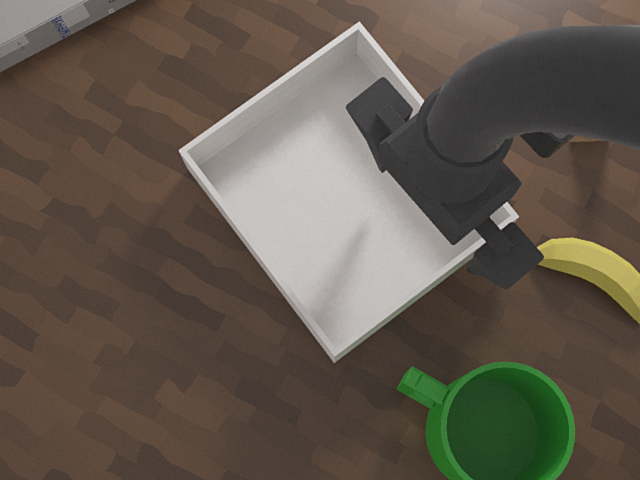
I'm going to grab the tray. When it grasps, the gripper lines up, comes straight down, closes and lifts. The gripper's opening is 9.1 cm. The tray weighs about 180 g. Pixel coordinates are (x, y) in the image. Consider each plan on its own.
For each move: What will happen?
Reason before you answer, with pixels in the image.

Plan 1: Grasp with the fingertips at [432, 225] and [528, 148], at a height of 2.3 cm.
Way in: clear.
The fingers overlap it by 2.4 cm from their tips.
Width at the pads: 0.3 cm
Once gripped, the pads press on it head-on.
Weight: about 180 g
Center of mass: [346, 194], 9.6 cm horizontally from the middle of where it's gripped
The pads can hold that.
Answer: It's held firmly, and lifts cleanly.

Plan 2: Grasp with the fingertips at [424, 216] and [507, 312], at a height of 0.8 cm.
Way in: clear.
The fingers overlap it by 4.0 cm from their tips.
Width at the pads: 0.4 cm
Once gripped, the pads press on it head-on.
Weight: about 180 g
Center of mass: [346, 194], 9.6 cm horizontally from the middle of where it's gripped
The pads can hold that.
Answer: It's held firmly, and lifts cleanly.

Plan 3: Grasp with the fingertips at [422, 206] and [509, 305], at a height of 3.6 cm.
Way in: clear.
The fingers overlap it by 1.2 cm from their tips.
Width at the pads: 0.3 cm
Once gripped, the pads press on it head-on.
Weight: about 180 g
Center of mass: [346, 194], 9.6 cm horizontally from the middle of where it's gripped
The pads can hold that.
Answer: It's held firmly, and lifts cleanly.
